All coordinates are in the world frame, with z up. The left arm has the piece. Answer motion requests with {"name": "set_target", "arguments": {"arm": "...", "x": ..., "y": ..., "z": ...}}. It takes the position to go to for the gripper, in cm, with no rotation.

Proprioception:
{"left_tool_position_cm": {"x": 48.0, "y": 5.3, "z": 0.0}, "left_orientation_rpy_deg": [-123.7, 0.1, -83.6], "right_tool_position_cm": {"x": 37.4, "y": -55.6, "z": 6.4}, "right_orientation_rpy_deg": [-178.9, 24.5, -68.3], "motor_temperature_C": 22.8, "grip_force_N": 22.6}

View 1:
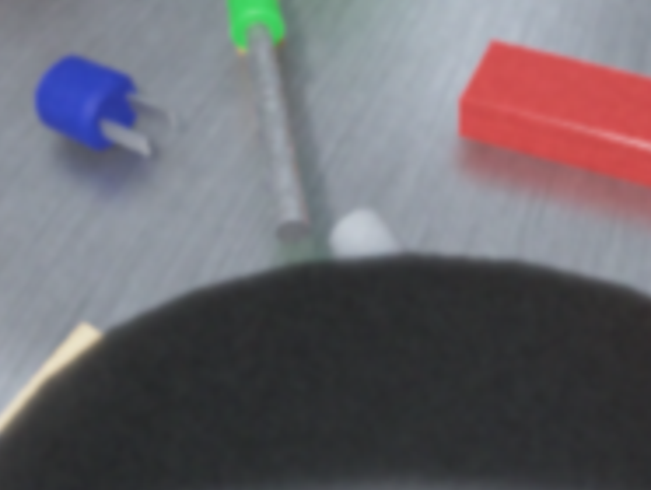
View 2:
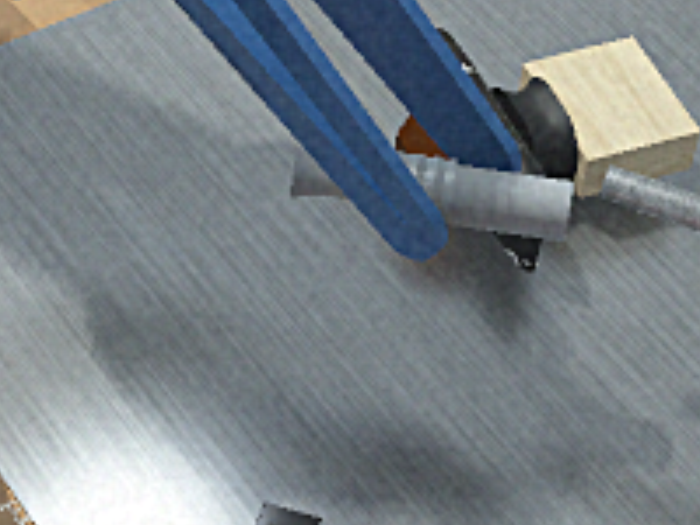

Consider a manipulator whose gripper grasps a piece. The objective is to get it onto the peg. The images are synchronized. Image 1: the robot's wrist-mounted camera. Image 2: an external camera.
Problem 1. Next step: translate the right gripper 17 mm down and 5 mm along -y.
{"name": "set_target", "arguments": {"arm": "right", "x": 37.4, "y": -56.1, "z": 4.7}}
